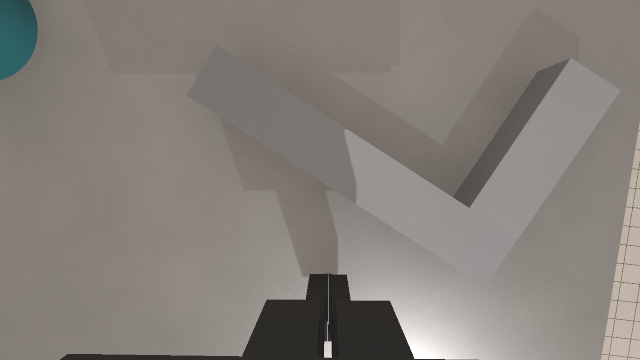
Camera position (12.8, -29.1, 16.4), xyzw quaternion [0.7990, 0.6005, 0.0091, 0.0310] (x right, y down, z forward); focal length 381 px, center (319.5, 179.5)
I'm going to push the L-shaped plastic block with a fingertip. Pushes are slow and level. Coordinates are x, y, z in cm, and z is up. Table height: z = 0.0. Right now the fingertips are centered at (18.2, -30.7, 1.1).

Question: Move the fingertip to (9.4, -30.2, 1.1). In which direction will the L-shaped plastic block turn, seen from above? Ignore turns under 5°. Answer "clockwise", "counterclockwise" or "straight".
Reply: clockwise
